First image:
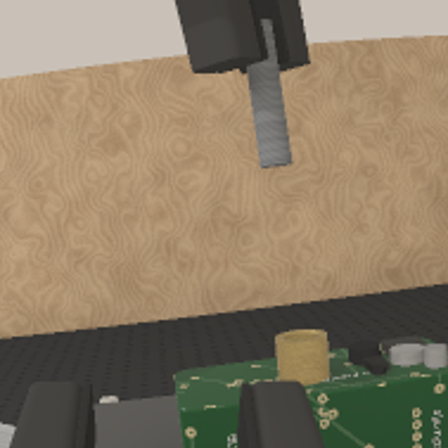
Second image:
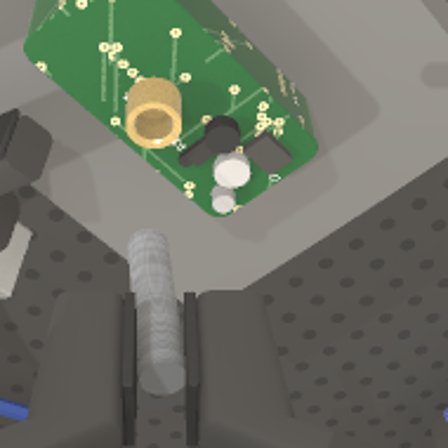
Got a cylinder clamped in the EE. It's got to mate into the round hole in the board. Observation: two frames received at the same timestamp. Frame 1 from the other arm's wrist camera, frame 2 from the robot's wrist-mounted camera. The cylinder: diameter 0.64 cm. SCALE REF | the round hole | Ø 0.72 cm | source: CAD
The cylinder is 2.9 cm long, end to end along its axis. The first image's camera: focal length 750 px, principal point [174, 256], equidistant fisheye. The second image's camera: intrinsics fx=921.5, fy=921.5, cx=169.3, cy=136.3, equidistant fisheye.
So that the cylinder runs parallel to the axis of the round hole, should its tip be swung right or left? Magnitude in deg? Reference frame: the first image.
Left, 2°
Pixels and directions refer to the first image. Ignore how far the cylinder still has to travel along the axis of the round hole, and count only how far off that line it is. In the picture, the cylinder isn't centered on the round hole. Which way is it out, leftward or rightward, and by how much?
Leftward, 2 mm
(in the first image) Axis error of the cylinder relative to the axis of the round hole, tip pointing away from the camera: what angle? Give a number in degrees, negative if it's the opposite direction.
-6
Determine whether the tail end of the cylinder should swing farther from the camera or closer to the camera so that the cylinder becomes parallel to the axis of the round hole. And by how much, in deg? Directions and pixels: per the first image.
Closer, 6°
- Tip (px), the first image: [276, 165]
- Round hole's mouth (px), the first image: [301, 335]
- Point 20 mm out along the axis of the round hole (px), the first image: [292, 237]
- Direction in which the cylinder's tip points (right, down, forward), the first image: [0.13, 0.99, 0.01]
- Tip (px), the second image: [147, 245]
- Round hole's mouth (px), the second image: [153, 126]
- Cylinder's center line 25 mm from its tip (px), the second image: [160, 357]
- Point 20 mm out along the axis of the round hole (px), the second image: [153, 193]
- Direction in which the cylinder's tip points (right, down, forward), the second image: [-0.09, -0.51, 0.85]
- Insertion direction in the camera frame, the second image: [-0.01, -0.58, 0.81]
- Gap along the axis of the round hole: 34 mm
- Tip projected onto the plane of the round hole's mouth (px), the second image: [149, 120]
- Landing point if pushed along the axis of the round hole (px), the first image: [293, 336]
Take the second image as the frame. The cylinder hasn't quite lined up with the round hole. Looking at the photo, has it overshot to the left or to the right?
It has overshot to the left.
